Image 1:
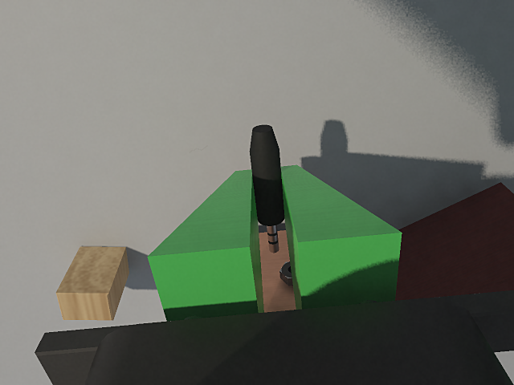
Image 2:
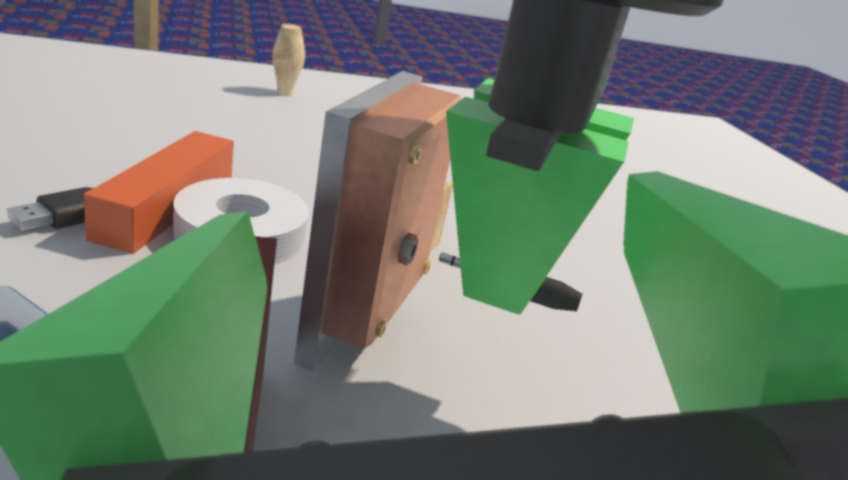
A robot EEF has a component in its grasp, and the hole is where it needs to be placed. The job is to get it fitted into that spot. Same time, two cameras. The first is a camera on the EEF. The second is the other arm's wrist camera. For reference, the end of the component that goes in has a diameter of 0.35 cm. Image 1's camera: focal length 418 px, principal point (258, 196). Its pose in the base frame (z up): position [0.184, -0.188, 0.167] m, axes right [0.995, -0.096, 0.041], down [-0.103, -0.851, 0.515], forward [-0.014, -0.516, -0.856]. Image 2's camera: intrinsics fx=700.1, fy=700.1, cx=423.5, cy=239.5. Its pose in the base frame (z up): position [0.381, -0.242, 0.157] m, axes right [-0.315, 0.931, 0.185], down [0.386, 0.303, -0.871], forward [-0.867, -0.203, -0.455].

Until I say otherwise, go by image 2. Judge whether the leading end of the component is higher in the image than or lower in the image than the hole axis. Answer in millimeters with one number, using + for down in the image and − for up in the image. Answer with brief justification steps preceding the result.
Tip at (439, 256), hole at (413, 250)
Gap along the axis ≈ 7.4 mm
Pushed straight in, it lands at (418, 249)
Its miss has a component of 2.9 px up in the image
Scale that way ≈ 3.13 px/mm
Offset = 2.9 / 3.13 = 0.9 mm
So: -0.9
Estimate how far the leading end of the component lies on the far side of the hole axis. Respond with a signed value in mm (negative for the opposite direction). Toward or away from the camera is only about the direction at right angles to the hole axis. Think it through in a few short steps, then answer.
Image 2: tip at (439, 256), hole at (413, 250)
Image 1: tip at (274, 250), hole at (293, 269)
Let g be the gap along the axis, d the offset away from image 2's camera, and s the offset downward in image 2
s ≈ -0.9 mm
In image 2 it looks 8.6 mm out along the axis: 0.98 g + 0.21 d = 8.6
In image 1 it looks -6.4 mm across the axis (right is positive): -0.91 d + 0.42 s = -6.4
Solving: g = 7.4 mm, d = 6.6 mm
So: 6.6
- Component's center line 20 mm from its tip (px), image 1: (269, 203)
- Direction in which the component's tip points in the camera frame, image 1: [0.10, 0.85, 0.52]
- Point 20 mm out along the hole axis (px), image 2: (473, 270)
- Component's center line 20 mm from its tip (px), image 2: (498, 276)
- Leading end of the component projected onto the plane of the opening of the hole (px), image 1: (275, 266)
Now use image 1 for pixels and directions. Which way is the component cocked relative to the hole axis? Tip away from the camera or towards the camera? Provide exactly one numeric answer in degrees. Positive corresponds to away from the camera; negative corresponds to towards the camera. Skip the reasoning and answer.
0
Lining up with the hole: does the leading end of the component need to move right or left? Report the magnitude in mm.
6.3 mm right
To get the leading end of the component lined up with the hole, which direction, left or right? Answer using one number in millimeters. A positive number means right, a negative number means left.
6.3
